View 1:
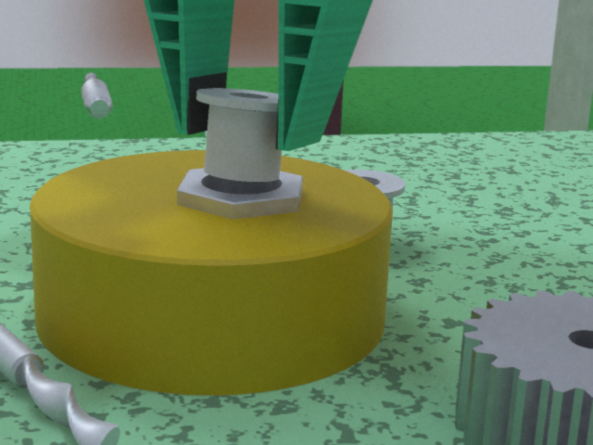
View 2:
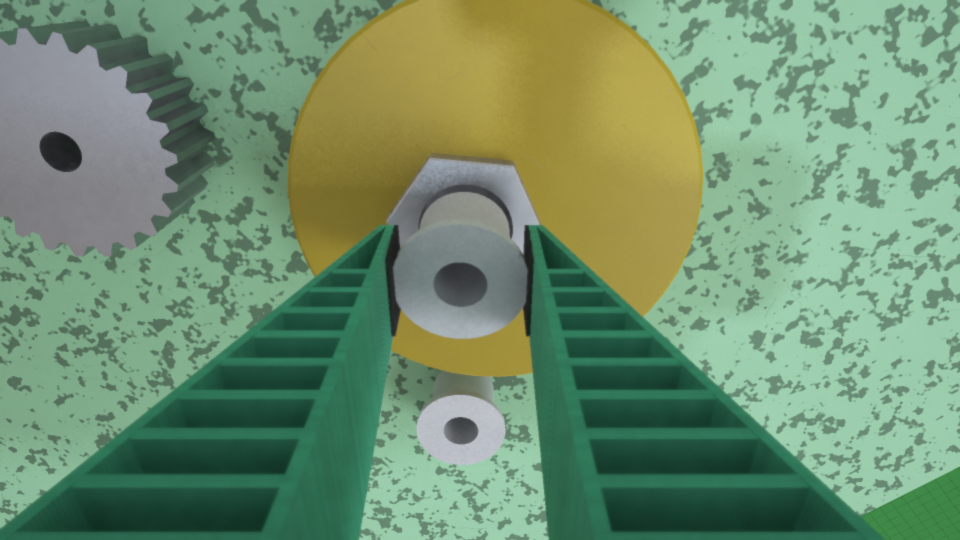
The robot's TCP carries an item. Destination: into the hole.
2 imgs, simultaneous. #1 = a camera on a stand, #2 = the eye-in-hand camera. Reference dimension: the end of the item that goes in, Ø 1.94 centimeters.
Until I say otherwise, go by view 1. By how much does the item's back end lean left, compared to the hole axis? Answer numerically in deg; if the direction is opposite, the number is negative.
-4
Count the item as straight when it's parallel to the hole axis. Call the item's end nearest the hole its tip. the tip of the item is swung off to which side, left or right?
left
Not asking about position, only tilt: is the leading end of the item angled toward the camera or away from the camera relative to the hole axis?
Toward
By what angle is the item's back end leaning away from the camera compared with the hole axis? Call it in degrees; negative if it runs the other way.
+6
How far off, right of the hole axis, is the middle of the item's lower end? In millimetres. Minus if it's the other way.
0.0
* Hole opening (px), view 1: (241, 182)
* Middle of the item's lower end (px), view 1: (241, 173)
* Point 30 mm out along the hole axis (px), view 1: (244, 66)
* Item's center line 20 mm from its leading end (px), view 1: (248, 96)
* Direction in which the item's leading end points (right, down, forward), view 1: [-0.10, 0.97, 0.22]
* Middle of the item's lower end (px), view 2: (464, 232)
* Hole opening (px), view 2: (465, 229)
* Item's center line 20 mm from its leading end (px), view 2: (460, 284)
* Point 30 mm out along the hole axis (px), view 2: (459, 293)
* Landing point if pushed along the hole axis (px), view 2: (465, 228)
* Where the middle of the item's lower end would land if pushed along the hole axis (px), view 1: (241, 182)
